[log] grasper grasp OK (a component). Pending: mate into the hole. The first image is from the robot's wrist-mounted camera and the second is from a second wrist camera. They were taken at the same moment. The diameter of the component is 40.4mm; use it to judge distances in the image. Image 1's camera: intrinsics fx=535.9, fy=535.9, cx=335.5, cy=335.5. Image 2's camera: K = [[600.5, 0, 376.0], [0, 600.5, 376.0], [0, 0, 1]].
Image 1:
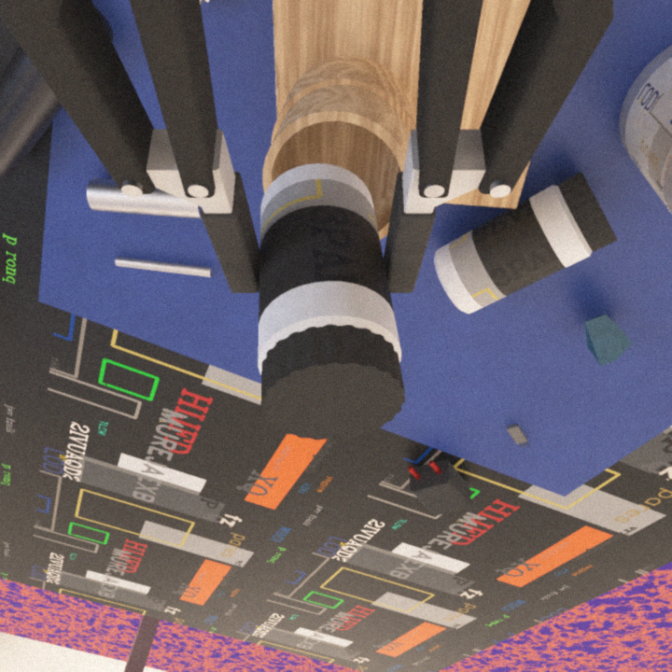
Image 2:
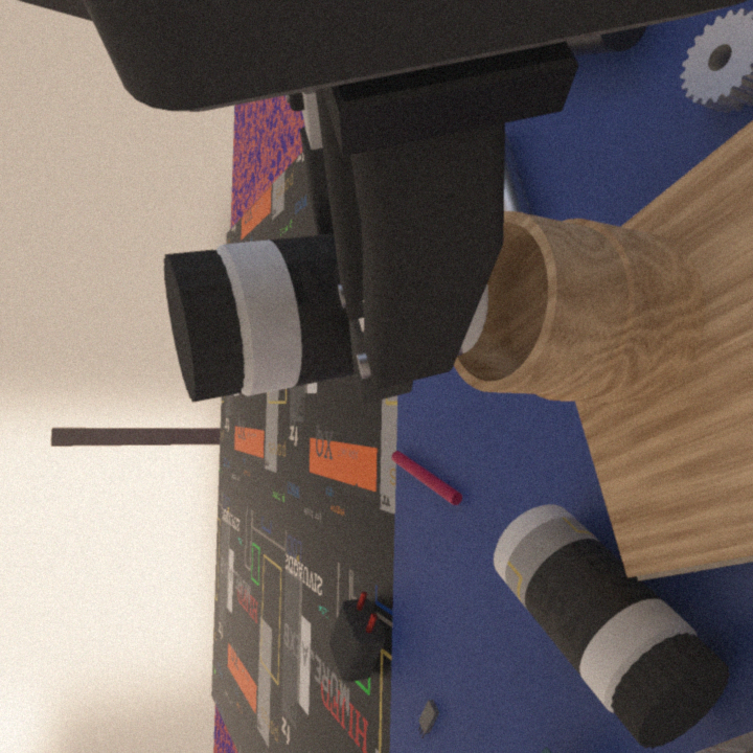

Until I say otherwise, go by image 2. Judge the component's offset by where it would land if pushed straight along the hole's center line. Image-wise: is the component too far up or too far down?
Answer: Too far up

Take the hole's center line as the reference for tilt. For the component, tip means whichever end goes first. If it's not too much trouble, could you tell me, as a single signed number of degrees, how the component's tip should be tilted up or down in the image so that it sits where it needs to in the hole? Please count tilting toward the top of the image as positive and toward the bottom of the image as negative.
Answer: -13°

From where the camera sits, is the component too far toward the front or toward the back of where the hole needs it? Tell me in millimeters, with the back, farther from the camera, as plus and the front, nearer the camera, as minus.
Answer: +6.6 mm

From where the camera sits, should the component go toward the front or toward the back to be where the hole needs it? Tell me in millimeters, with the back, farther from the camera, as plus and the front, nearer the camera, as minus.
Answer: -6.6 mm
